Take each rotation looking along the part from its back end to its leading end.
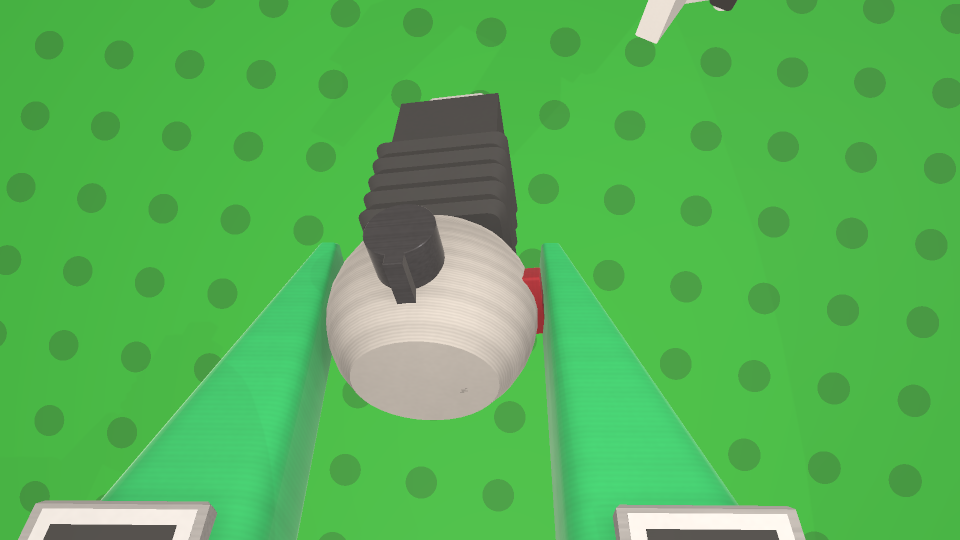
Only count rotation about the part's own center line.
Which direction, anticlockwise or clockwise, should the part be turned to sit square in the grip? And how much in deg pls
8° clockwise
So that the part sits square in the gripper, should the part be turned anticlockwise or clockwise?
Clockwise
